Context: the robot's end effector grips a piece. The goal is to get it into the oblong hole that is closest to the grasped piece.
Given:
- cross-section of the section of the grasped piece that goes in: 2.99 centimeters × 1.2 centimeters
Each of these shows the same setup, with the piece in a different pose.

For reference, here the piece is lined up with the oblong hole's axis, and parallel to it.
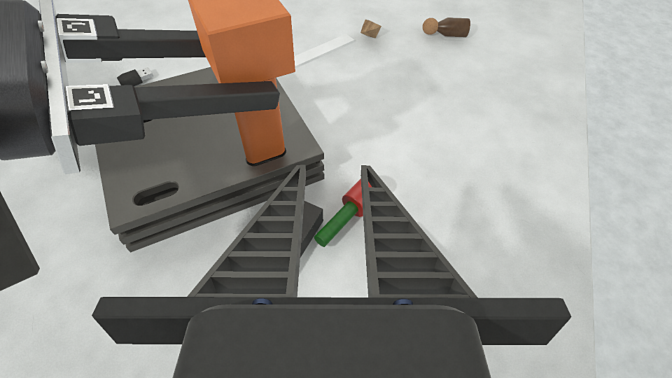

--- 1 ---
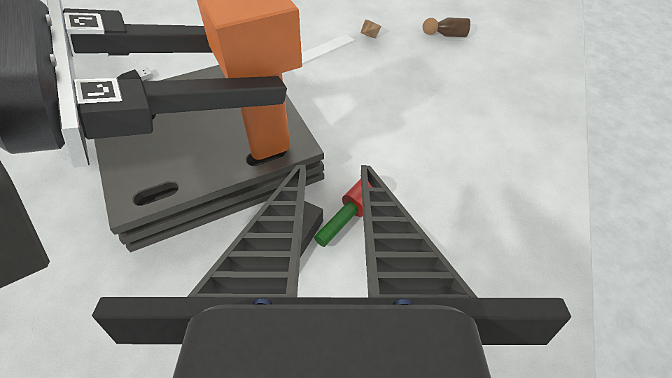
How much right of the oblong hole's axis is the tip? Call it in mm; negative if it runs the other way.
+4
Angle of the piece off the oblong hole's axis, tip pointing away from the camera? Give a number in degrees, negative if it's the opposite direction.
0
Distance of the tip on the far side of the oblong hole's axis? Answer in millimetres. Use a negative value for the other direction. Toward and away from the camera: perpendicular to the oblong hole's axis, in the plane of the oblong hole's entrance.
+1
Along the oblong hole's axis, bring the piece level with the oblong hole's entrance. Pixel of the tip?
[271, 153]
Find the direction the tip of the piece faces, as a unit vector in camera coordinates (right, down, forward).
[-0.02, 0.59, 0.81]

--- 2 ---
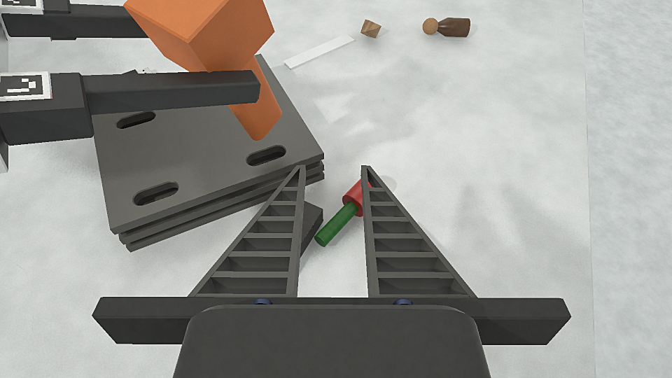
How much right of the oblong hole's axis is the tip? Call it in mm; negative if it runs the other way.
+4
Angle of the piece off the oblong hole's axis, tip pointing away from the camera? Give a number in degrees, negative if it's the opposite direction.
+13
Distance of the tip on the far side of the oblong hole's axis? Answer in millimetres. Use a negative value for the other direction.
+6
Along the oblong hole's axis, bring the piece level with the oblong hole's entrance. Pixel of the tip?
[270, 148]
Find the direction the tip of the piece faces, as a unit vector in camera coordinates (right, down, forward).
[0.13, 0.35, 0.93]

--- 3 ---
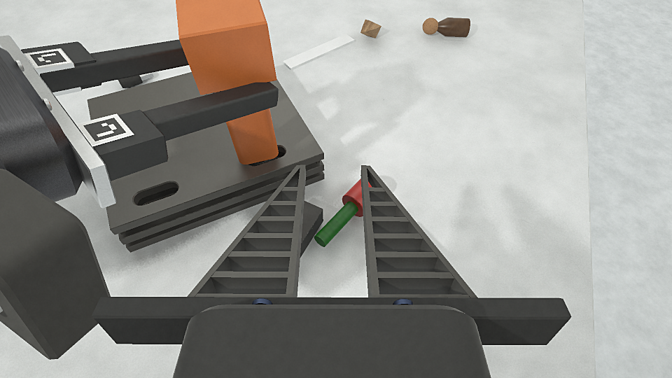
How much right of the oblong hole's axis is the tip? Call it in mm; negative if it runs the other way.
-5
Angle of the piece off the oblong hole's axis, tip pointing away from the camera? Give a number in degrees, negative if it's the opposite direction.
0
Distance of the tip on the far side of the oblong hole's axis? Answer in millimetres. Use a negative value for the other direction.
-1
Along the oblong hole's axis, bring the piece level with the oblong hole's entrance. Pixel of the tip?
[259, 157]
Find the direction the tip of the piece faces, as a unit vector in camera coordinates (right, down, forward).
[0.01, 0.58, 0.81]
